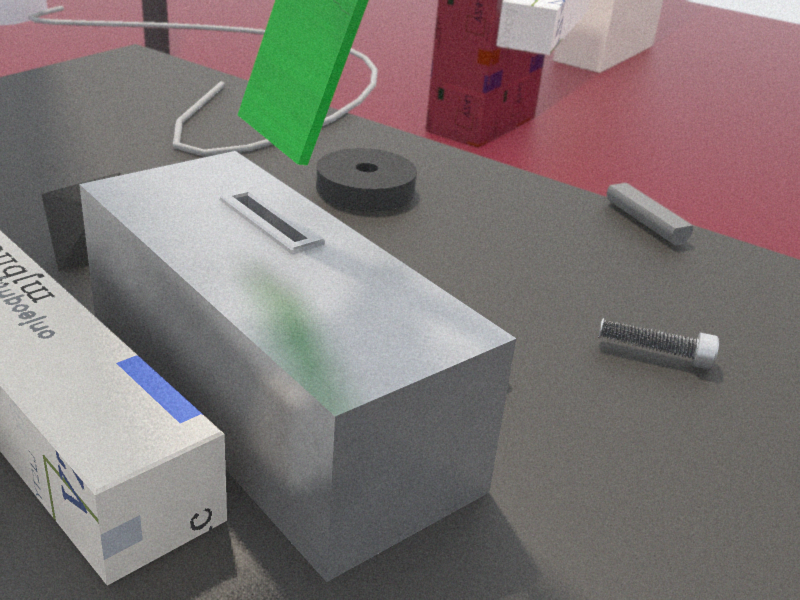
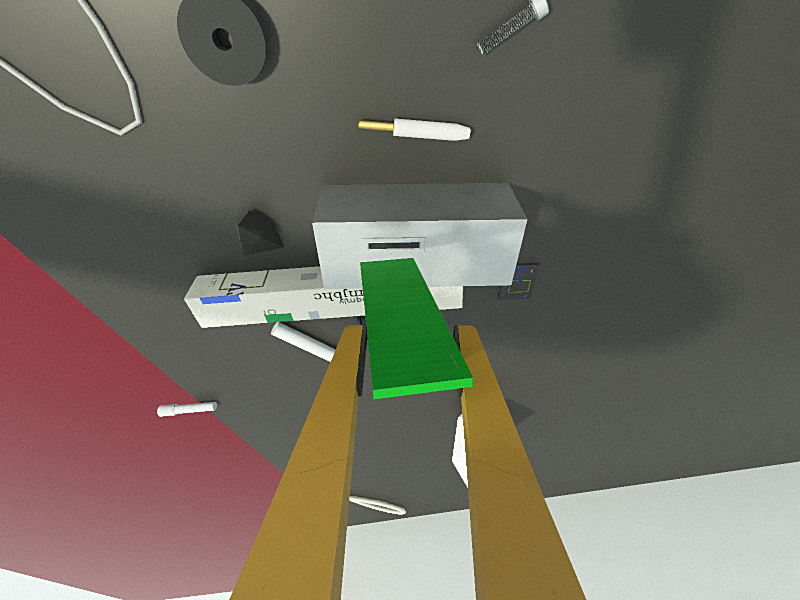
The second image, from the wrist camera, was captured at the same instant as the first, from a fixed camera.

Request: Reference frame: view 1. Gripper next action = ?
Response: Swing the grasped panel's rear end 18° to the left and 4° nearer to the camera, pivoting on its tip. Shift the grasped panel 4.4 mm nearer to the camera. Then guide it straight in.
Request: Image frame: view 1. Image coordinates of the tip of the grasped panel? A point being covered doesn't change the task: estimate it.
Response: (271, 139)
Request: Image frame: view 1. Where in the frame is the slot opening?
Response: (270, 215)
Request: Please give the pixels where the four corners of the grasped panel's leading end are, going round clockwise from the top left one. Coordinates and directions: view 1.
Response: (237, 115), (247, 116), (307, 166), (297, 164)
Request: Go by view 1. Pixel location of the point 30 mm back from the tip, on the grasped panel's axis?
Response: (315, 12)
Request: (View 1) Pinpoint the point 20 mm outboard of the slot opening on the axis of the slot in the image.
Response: (270, 135)
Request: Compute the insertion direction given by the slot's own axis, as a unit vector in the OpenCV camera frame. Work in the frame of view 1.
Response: [-0.07, 0.85, 0.52]
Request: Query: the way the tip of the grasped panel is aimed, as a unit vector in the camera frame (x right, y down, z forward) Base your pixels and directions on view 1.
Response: [-0.37, 0.84, 0.40]
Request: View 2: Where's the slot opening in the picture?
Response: (394, 246)
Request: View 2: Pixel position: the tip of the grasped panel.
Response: (387, 262)
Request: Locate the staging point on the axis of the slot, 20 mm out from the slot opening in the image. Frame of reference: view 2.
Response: (394, 270)
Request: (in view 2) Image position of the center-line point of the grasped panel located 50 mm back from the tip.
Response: (400, 308)
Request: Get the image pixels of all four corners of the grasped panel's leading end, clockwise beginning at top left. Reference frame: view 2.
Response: (359, 262), (413, 257), (413, 263), (360, 267)
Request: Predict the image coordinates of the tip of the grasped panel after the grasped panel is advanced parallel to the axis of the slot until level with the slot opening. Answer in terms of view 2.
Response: (387, 242)
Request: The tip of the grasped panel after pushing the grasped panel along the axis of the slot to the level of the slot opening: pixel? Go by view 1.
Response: (271, 207)
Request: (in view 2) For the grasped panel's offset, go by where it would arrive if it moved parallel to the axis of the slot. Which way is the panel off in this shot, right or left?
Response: It's off to the left.
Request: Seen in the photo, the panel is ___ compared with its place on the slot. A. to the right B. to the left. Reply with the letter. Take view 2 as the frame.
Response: B
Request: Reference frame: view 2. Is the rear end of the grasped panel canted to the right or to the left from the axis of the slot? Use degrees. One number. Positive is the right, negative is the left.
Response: 6
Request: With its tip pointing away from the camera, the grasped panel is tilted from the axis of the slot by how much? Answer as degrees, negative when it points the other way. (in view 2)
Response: 18
